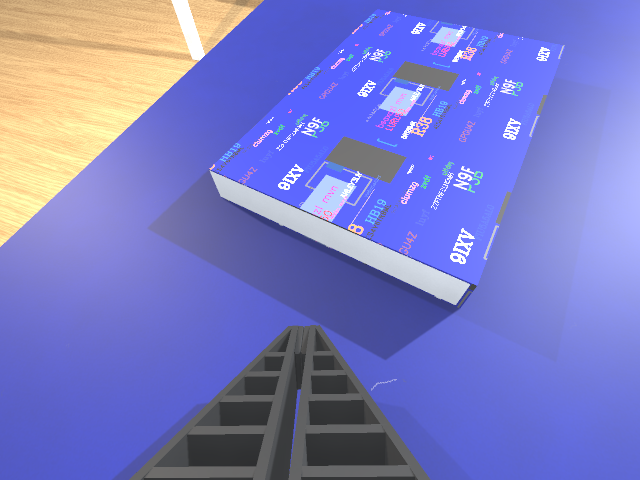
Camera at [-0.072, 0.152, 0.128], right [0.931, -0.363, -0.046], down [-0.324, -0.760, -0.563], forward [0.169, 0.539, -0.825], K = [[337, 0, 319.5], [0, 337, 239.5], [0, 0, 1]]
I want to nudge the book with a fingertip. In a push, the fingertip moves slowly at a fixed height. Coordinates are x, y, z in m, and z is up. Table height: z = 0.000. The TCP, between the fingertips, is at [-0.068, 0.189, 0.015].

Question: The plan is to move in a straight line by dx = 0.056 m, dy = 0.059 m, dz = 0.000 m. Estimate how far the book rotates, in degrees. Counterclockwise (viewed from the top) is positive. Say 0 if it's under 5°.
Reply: 0
